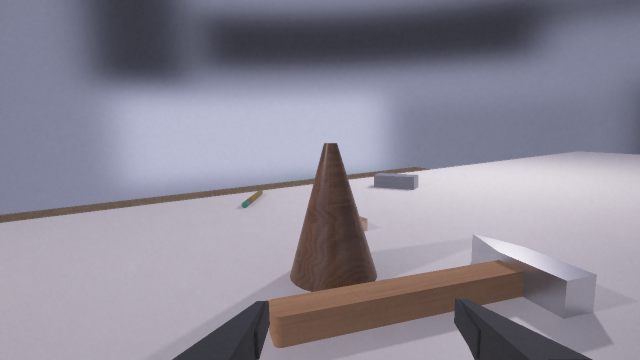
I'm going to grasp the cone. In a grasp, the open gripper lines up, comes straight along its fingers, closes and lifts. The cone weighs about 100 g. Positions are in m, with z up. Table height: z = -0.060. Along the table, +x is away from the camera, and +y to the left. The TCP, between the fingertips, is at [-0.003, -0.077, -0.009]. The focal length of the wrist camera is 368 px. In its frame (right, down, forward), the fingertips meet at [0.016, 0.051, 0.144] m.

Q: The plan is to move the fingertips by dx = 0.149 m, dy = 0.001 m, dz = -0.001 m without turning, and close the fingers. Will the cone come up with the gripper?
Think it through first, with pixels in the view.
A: Open fingertips: [293, 216] and [384, 215]
Their height above the table: 0.050 m
Way in: clear.
The fingers overlap it by 0.019 m from their tips.
Width at the pads: 0.044 m
Once gripped, the pads press on it about 20° from head-on.
Weight: about 100 g
Center of mass: [332, 237]
The pads can hold that.
Answer: Yes

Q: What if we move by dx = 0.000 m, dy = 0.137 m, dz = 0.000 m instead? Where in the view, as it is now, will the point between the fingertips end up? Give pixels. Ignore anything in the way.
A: [11, 319]

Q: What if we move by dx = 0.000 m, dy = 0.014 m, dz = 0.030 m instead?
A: [324, 238]
